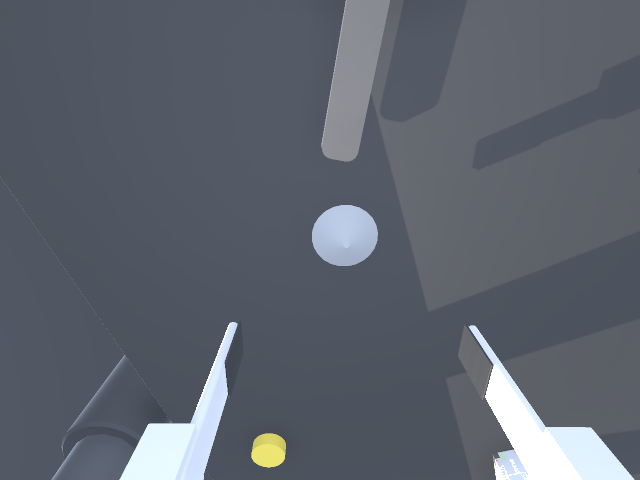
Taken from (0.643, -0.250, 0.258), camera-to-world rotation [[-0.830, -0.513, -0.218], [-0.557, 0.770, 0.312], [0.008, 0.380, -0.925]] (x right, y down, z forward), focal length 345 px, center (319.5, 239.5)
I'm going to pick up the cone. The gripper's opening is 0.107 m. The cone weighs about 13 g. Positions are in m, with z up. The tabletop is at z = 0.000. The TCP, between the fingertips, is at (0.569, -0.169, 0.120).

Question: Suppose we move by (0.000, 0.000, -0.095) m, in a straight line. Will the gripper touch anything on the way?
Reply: No

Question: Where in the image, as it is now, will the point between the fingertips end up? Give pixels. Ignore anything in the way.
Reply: (340, 256)

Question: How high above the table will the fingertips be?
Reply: 0.025 m

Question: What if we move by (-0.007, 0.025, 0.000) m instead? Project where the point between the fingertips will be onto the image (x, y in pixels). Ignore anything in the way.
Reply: (333, 377)

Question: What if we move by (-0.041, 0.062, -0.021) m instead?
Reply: (344, 413)

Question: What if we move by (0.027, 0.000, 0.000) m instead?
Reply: (306, 312)

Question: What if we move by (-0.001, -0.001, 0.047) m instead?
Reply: (368, 420)

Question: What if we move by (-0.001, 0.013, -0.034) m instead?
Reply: (335, 317)

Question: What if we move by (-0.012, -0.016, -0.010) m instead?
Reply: (388, 316)

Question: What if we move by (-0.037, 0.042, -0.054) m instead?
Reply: (352, 353)

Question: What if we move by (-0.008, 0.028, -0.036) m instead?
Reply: (330, 336)
